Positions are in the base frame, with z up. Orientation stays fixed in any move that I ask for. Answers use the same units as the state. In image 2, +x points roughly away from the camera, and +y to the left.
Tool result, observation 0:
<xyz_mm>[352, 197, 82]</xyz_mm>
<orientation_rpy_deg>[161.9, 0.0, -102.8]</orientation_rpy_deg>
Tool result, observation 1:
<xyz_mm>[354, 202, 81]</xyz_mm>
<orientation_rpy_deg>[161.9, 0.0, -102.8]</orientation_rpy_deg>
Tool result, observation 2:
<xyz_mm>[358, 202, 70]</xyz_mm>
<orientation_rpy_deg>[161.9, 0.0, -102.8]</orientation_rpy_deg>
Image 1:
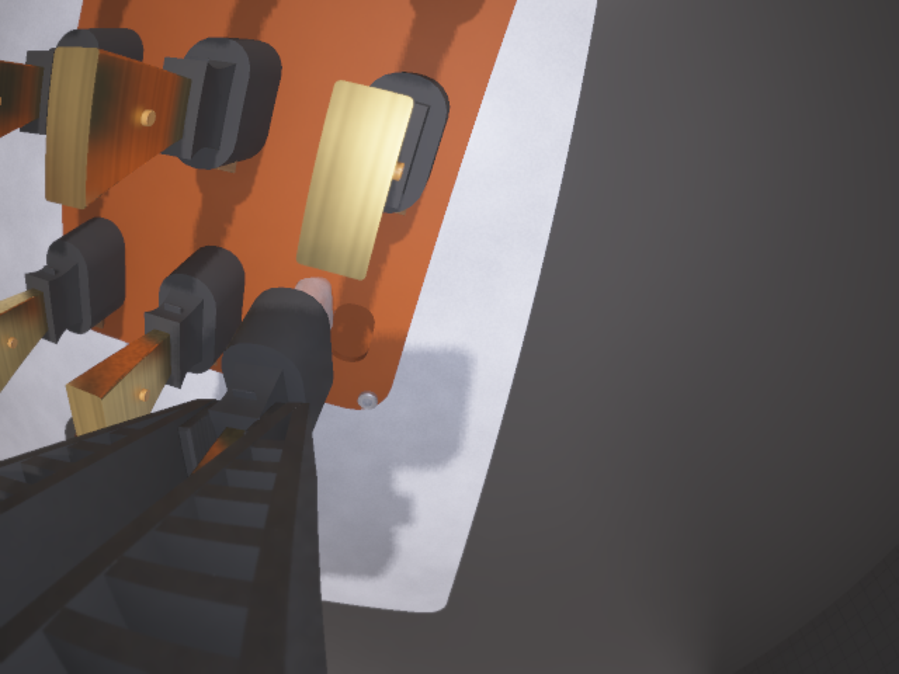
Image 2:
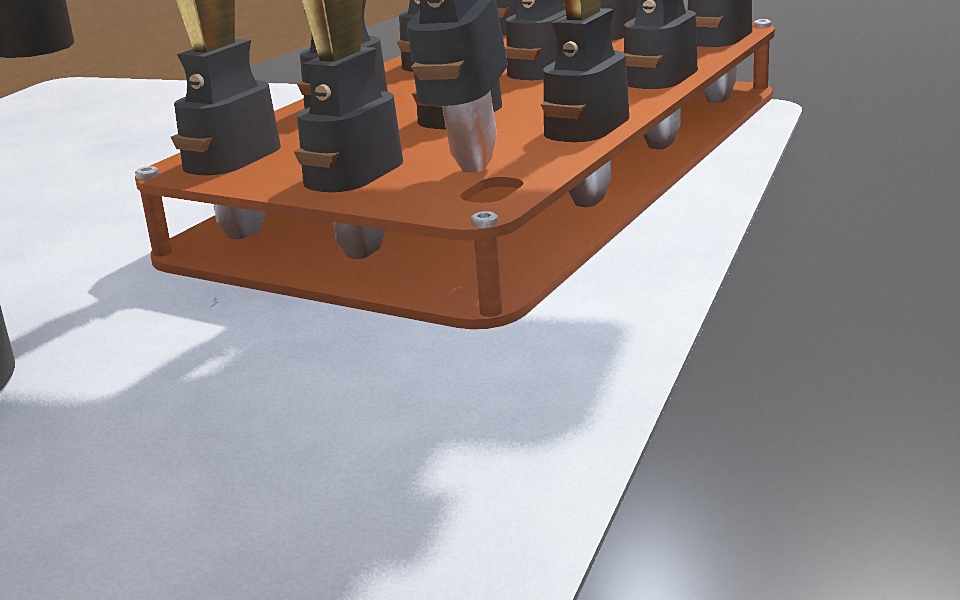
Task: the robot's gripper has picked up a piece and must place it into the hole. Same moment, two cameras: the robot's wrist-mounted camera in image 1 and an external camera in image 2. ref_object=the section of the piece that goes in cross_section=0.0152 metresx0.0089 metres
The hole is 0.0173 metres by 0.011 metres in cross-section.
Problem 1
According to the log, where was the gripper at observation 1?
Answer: [354, 202, 81]
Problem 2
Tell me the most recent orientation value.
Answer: [161.9, 0.0, -102.8]
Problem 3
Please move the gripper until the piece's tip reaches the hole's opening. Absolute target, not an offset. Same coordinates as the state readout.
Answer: [345, 199, 68]
